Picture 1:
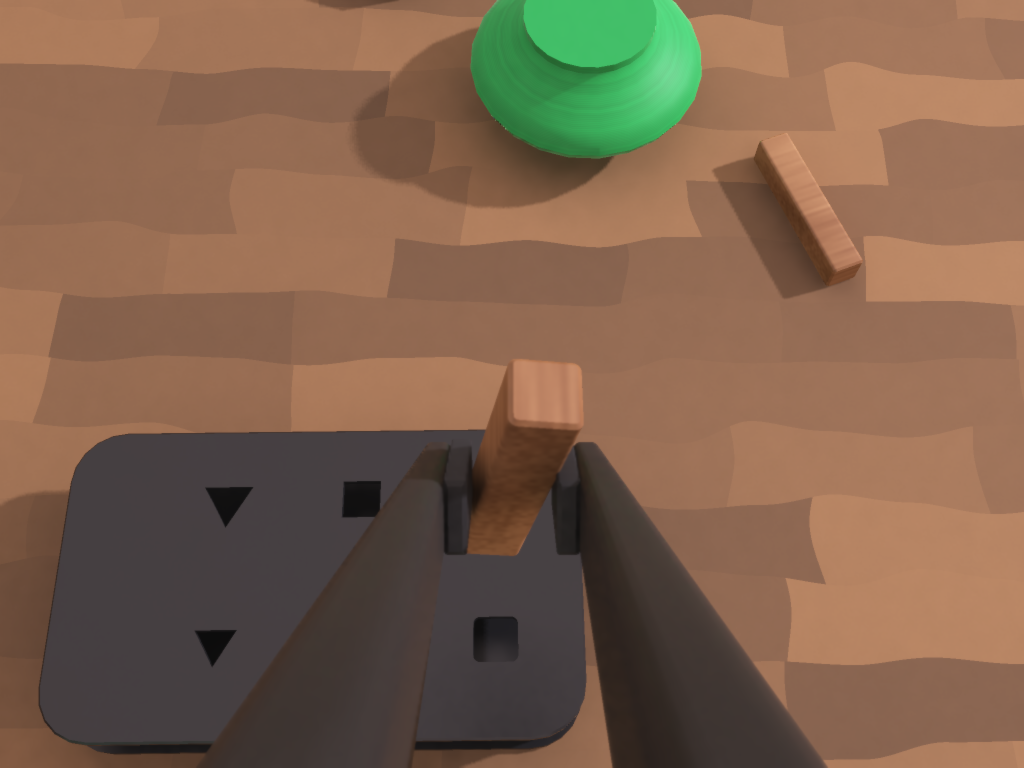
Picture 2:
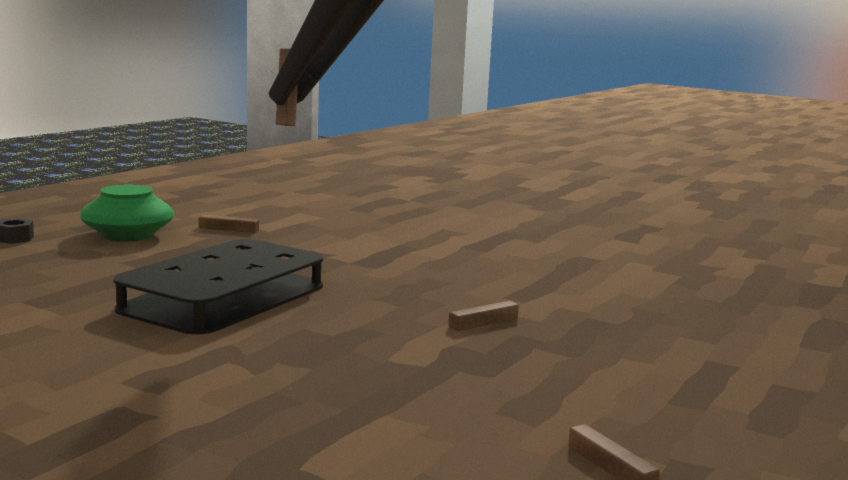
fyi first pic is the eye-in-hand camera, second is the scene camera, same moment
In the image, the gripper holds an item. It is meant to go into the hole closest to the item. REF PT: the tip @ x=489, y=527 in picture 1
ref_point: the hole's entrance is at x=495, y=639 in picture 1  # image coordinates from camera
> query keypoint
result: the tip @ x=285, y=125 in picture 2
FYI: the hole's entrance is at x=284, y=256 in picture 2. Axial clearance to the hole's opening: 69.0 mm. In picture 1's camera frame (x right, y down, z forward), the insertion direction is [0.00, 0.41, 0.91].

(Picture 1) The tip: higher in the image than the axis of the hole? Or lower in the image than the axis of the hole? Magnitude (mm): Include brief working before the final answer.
Tip at x=489, y=527, hole at x=495, y=639
Gap along the axis ≈ 69.0 mm
Pushed straight in, it lands at x=496, y=635
Its miss has a component of 3.9 px toward the top of the picture
Scale that way ≈ 5.38 px/mm
Offset = 3.9 / 5.38 = 0.7 mm
Answer: 0.7 mm higher
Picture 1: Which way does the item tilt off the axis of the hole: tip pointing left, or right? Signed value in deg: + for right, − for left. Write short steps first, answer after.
Tip at x=489, y=527
30 mm back along its center line: x=531, y=428
If it were straight, that would be at x=484, y=445
The difference has a component of 47.0 px right
At about 9.35 px/mm, that's 47.0 / 9.35 = 5.0 mm
Its top leans asin(5.0 / 30) = 10° that way, so its tip points left
Answer: -10
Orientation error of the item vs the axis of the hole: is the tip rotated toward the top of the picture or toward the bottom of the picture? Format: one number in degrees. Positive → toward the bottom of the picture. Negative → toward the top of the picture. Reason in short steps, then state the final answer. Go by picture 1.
Tip at x=489, y=527
30 mm back along its center line: x=531, y=428
If it were straight, that would be at x=484, y=445
The difference has a component of 19.4 px toward the top of the picture
At about 8.72 px/mm, that's 19.4 / 8.72 = 2.2 mm
Its top leans asin(2.2 / 30) = 4° that way, so its tip points toward the bottom of the picture
Answer: +4
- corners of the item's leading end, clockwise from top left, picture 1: x=464, y=502, x=514, y=505, x=514, y=553, x=463, y=551
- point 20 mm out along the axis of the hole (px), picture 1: x=494, y=615
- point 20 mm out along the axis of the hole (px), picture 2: x=285, y=219
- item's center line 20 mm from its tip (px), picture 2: x=287, y=85
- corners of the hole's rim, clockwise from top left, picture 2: x=273, y=256, x=283, y=253, x=296, y=255, x=286, y=259
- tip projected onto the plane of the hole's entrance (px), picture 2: x=284, y=255
